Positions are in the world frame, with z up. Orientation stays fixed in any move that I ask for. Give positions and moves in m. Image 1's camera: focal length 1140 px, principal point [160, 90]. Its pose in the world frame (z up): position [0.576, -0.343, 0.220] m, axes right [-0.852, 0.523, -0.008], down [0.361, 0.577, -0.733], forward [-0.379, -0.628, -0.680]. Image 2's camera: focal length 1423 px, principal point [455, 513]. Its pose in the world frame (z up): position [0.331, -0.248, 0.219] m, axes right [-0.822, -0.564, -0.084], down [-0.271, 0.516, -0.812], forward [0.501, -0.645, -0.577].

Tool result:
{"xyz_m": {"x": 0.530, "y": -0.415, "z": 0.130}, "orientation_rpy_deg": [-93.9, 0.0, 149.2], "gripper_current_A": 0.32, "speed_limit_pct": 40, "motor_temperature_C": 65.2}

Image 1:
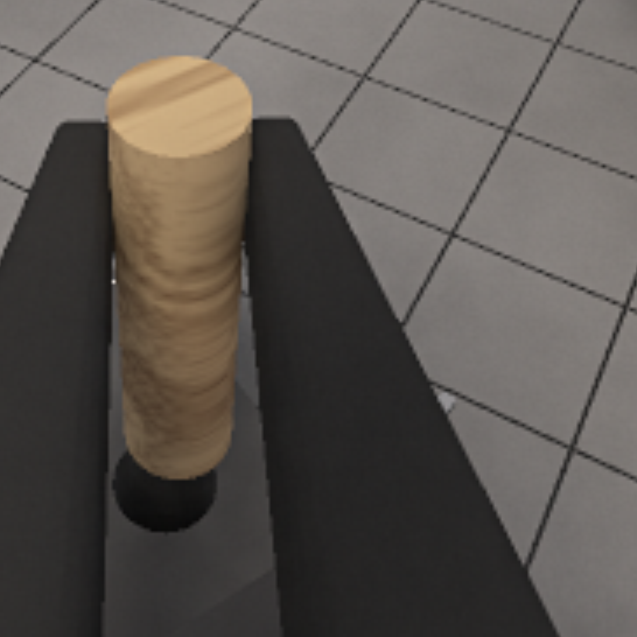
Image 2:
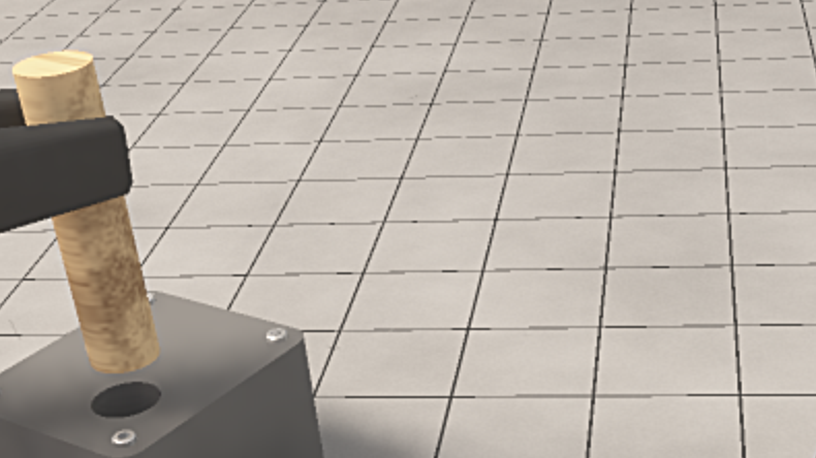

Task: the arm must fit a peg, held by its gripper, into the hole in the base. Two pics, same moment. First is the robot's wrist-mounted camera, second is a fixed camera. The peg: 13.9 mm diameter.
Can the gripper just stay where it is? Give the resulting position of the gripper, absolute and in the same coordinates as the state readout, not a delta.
{"x": 0.530, "y": -0.415, "z": 0.130}
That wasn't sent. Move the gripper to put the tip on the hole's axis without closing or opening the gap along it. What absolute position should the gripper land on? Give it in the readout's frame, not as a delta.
{"x": 0.532, "y": -0.414, "z": 0.130}
